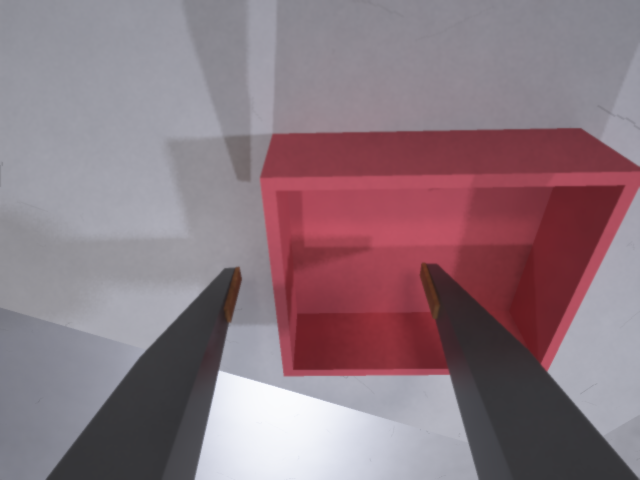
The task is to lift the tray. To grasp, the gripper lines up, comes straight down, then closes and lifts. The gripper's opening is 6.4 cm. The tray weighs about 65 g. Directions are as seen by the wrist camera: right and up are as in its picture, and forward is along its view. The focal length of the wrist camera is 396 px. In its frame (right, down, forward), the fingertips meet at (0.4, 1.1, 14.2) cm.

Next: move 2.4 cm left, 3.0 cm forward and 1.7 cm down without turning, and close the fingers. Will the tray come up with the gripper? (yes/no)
yes

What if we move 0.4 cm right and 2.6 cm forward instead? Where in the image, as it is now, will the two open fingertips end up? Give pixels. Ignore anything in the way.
(262, 267) and (413, 264)

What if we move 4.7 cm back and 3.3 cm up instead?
(202, 149) and (470, 141)

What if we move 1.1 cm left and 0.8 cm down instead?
(210, 294) and (389, 290)

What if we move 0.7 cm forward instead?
(245, 271) and (415, 267)

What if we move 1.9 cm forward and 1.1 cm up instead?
(250, 240) and (408, 237)
